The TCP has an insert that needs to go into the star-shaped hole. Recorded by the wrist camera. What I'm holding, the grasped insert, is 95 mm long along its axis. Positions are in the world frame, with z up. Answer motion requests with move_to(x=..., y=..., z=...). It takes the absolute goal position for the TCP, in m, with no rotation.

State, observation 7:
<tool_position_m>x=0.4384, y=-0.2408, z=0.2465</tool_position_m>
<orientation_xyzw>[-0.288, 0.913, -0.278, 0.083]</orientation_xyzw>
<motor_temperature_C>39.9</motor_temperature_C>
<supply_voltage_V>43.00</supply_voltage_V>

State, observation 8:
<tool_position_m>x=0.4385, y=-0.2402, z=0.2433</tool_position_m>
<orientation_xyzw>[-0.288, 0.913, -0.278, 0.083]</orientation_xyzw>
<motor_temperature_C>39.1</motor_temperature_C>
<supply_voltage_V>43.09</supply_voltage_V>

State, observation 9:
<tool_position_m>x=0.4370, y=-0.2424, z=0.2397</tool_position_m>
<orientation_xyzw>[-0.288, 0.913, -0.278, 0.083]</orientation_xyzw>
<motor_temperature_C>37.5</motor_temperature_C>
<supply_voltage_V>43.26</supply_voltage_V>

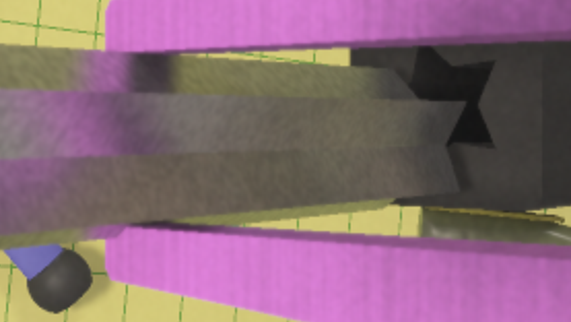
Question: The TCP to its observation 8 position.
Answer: move_to(x=0.4385, y=-0.2402, z=0.2433)

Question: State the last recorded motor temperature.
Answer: 37.5 C

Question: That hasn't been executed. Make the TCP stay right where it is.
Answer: move_to(x=0.4370, y=-0.2424, z=0.2397)
